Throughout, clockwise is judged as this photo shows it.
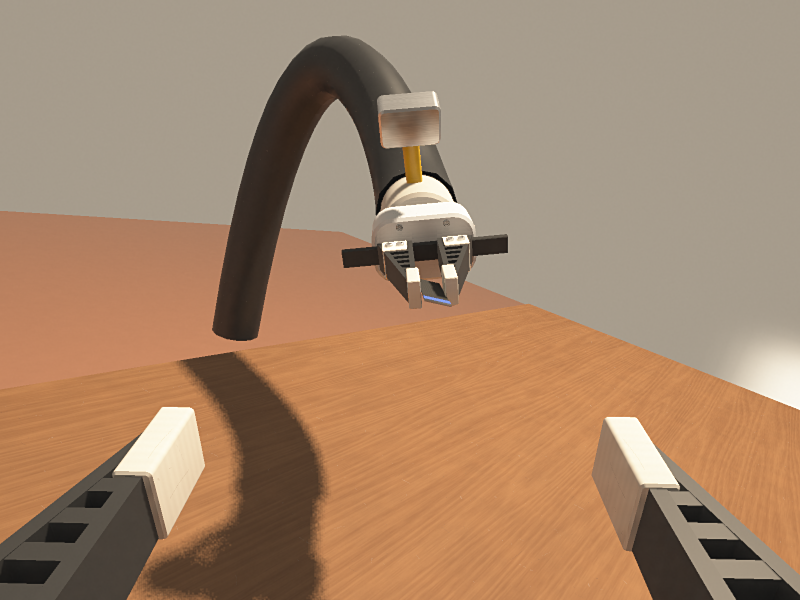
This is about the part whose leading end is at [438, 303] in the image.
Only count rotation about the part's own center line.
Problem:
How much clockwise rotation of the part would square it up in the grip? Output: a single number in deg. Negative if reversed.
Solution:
-19
